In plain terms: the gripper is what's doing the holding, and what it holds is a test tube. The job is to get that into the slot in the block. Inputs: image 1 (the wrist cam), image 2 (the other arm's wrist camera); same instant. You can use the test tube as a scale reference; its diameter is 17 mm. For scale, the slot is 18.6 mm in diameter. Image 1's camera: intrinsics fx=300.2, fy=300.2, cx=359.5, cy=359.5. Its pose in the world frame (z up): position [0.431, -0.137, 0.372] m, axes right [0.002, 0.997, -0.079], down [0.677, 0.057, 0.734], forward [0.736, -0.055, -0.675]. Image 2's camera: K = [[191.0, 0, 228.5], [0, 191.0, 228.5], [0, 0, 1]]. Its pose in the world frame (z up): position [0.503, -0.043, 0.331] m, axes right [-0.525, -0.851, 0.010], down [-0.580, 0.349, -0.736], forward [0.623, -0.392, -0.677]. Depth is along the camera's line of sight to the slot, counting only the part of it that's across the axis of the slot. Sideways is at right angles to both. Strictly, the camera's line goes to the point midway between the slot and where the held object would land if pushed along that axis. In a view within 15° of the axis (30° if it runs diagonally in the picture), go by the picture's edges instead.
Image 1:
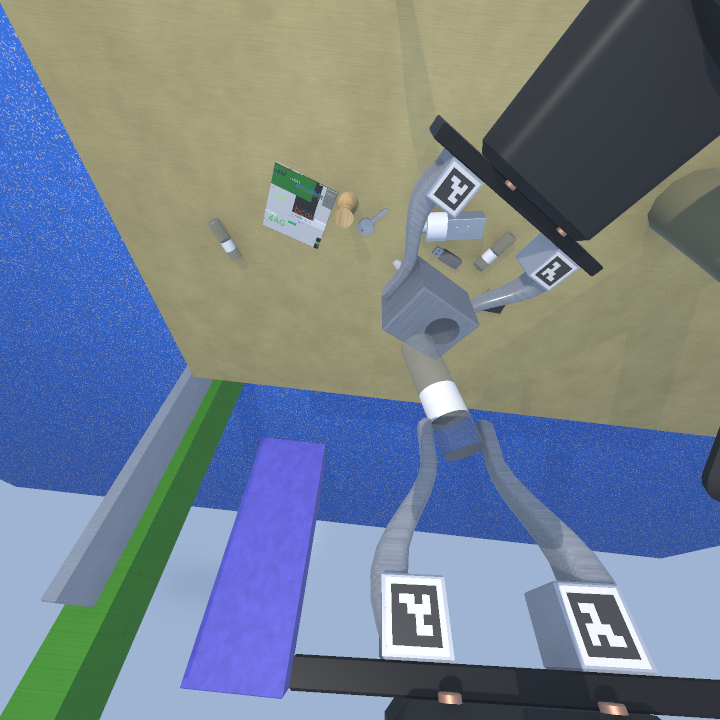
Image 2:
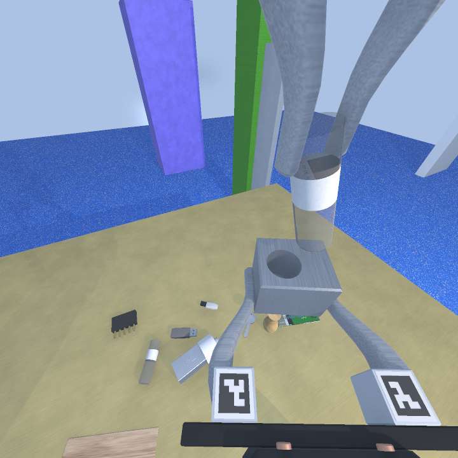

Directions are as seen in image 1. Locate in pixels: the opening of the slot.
(441, 331)

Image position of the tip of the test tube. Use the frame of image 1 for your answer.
(416, 343)

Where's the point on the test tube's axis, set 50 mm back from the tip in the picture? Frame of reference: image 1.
(456, 434)

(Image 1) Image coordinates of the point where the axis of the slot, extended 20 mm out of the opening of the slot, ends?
(447, 357)

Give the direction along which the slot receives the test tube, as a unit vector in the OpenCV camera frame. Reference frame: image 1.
[0.04, -0.71, 0.70]

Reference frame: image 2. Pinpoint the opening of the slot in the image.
(283, 263)

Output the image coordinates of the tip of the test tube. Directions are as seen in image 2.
(313, 239)

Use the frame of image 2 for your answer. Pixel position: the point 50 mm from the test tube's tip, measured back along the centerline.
(314, 148)

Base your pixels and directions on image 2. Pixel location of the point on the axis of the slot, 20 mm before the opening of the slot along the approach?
(292, 238)

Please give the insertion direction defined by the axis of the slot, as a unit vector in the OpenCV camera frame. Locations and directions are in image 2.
[0.00, 0.70, 0.71]

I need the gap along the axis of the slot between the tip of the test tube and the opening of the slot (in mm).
12.3 mm

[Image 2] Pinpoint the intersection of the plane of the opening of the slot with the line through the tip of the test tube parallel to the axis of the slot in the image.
(306, 253)

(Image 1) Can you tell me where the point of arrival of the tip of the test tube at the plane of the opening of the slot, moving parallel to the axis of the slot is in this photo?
(414, 328)

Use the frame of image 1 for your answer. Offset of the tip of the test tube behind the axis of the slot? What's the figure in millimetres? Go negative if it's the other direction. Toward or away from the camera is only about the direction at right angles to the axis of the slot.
-6.2

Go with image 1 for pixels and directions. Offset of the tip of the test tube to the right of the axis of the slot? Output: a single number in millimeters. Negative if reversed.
-14.0

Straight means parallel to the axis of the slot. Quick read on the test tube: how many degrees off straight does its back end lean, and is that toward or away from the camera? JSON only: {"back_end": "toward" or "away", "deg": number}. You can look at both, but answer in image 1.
{"back_end": "away", "deg": 13}

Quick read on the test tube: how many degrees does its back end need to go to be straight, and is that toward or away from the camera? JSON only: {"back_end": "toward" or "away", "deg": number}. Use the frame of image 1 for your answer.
{"back_end": "toward", "deg": 13}

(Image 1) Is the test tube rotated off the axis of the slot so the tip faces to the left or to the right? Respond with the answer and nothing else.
Left

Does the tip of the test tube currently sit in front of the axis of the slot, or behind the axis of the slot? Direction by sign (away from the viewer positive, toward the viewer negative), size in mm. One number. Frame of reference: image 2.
+12.6

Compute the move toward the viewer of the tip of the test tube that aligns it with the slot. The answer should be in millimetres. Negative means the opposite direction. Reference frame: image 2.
+12.6
